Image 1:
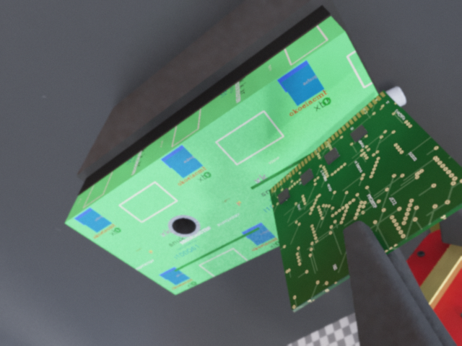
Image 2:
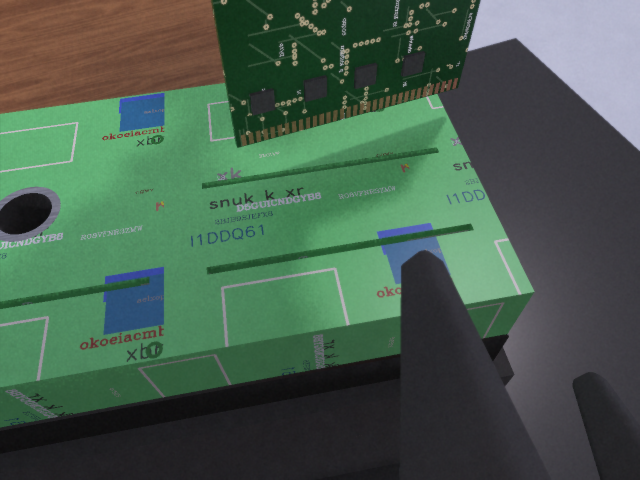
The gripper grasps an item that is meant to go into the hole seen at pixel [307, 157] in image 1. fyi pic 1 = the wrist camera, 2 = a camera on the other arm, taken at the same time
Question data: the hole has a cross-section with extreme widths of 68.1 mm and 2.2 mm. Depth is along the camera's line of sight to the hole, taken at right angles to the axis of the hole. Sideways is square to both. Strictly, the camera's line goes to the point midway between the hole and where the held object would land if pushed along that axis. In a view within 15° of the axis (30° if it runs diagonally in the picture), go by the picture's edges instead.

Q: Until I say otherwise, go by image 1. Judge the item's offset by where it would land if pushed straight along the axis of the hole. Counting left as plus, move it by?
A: 8.3 mm
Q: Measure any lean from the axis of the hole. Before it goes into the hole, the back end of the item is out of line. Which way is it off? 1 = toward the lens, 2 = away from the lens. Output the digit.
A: 1
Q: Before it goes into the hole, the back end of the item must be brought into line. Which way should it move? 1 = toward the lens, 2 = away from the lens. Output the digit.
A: 2
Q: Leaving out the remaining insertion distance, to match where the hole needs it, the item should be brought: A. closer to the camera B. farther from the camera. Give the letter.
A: B
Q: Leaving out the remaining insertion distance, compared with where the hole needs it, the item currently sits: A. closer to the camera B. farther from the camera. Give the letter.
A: A
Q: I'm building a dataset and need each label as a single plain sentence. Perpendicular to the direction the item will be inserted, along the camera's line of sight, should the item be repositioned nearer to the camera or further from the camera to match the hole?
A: It should be repositioned further from the camera.
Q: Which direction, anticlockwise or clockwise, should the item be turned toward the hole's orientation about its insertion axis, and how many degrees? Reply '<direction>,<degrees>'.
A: clockwise,12
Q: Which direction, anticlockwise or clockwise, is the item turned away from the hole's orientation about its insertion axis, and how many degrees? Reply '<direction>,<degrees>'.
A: anticlockwise,12
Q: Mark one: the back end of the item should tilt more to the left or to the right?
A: left
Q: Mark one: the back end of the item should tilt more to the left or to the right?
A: left
